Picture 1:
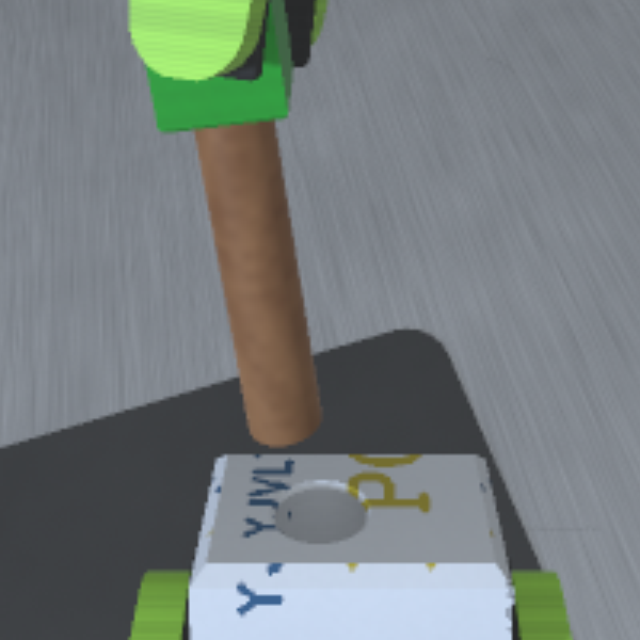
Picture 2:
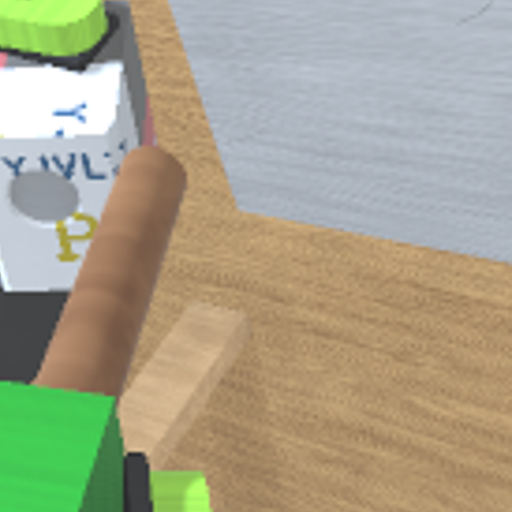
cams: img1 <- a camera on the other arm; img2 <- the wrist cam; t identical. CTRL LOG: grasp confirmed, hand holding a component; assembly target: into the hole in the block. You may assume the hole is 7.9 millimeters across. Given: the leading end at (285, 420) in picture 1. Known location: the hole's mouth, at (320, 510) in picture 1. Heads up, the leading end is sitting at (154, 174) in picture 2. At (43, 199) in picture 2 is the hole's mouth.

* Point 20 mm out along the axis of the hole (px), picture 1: (319, 290)
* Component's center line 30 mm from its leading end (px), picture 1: (237, 142)
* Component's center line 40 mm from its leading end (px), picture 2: (39, 497)
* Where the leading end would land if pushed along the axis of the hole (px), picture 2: (154, 168)
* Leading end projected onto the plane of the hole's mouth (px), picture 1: (285, 428)
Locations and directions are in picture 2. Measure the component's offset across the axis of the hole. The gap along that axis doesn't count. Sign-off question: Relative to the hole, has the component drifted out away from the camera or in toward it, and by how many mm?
In toward the camera, 7.0 mm
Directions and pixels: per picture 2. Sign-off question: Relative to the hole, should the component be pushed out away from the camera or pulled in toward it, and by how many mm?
Out away from the camera, 7.0 mm
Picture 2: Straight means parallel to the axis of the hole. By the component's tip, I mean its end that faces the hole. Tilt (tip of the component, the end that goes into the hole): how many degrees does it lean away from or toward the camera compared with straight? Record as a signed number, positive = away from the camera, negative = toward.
5°
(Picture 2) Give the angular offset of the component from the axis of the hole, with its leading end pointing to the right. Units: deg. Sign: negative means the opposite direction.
11
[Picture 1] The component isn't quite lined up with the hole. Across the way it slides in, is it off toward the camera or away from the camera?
away
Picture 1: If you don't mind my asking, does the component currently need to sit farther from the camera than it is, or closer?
closer
